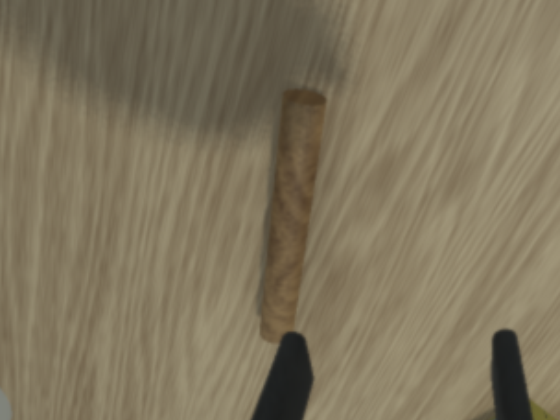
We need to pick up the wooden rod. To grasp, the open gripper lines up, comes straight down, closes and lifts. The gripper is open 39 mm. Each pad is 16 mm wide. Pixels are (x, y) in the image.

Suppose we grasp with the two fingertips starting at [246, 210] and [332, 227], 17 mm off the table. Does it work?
No
